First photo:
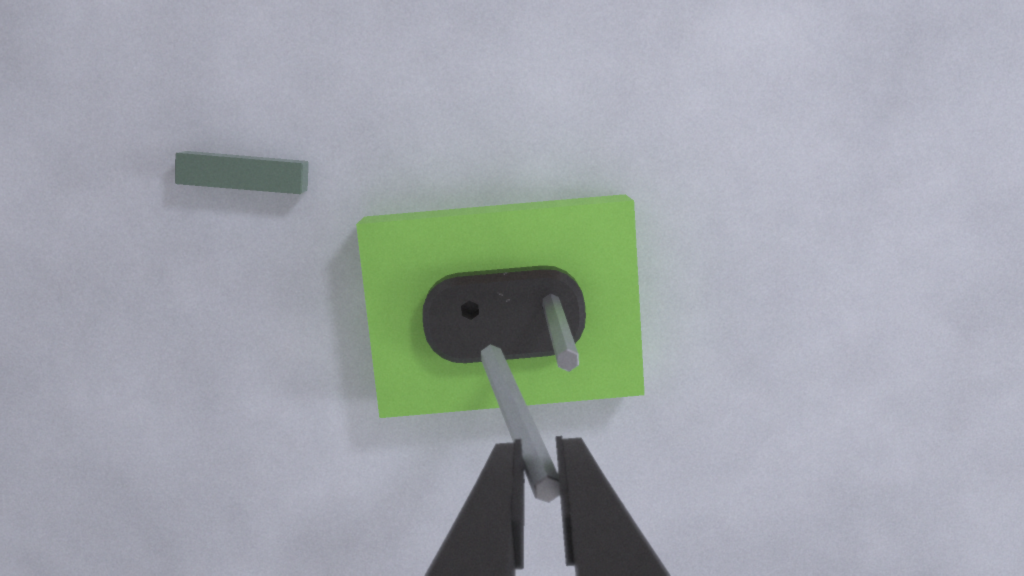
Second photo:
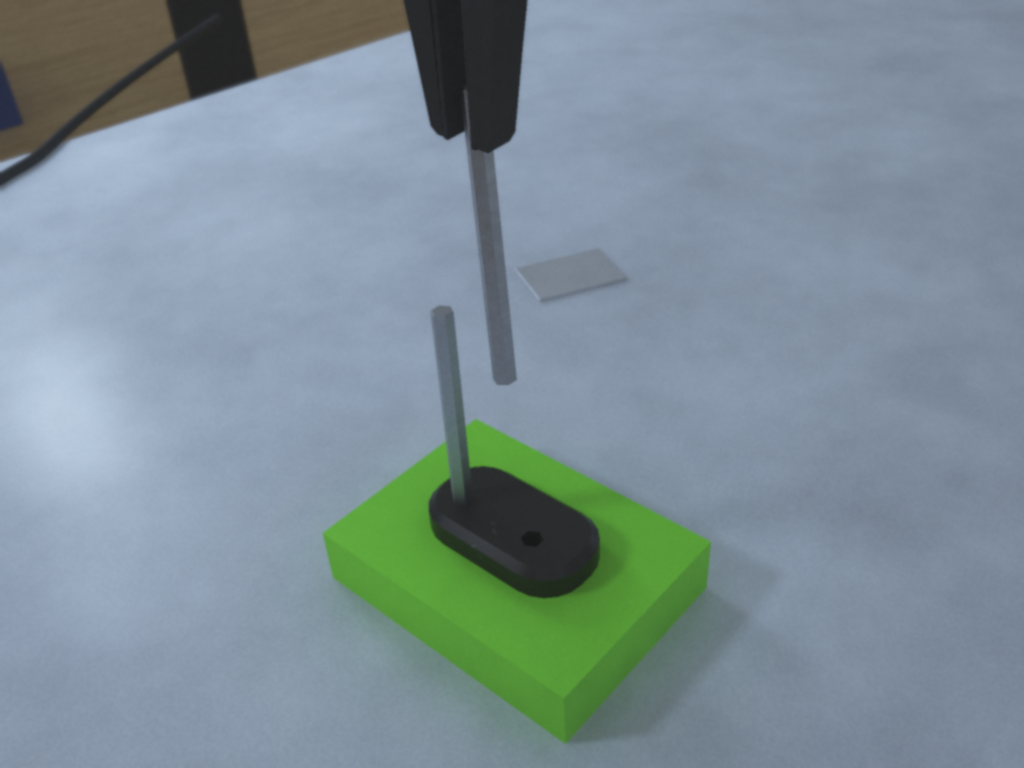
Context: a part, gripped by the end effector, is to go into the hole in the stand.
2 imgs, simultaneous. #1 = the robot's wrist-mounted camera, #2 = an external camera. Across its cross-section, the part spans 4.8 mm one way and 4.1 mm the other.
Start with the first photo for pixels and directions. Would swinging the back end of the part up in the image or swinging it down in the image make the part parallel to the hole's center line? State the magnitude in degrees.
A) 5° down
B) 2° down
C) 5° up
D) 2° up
C

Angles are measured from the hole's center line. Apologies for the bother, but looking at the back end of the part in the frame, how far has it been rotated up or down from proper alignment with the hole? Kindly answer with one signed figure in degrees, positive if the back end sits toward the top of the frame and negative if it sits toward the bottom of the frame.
-5°

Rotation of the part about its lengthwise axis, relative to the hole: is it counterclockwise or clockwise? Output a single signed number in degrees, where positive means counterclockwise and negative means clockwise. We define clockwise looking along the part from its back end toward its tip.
0

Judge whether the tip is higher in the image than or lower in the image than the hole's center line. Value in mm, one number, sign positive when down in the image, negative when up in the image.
0.0

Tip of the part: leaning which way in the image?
Left

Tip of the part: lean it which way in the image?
Right
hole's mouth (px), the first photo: [470, 310]
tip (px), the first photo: [490, 354]
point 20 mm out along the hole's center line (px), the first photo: [468, 330]
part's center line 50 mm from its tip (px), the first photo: [540, 470]
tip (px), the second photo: [505, 380]
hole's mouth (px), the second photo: [532, 538]
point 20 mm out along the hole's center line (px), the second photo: [528, 469]
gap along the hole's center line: 39.9 mm
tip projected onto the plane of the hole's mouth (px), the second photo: [515, 526]
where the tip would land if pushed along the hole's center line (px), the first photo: [490, 310]

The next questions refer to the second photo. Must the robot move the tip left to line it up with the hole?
no

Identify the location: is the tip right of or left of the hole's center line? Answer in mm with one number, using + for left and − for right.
+3.5
